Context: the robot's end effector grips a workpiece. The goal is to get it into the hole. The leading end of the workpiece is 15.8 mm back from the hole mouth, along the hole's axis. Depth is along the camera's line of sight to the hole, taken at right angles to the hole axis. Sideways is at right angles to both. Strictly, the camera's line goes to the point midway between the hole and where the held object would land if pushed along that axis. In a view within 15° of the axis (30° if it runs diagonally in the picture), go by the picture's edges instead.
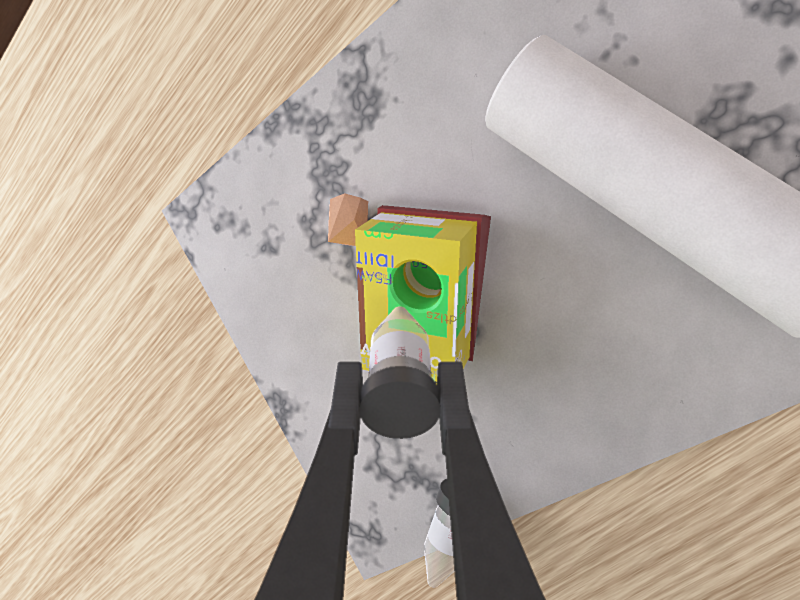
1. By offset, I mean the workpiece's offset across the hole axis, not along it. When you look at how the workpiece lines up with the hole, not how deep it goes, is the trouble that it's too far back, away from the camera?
Yes
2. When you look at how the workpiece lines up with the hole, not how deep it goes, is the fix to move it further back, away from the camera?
No
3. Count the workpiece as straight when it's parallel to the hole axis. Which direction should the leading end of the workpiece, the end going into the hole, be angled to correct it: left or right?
right
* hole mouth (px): [415, 286]
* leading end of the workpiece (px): [400, 311]
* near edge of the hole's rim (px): [431, 269]
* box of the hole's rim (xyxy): [391, 262, 440, 310]
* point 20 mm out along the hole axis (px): [396, 308]
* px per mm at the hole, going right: 2.6
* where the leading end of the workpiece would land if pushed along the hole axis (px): [414, 294]
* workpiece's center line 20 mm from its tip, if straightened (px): [377, 337]
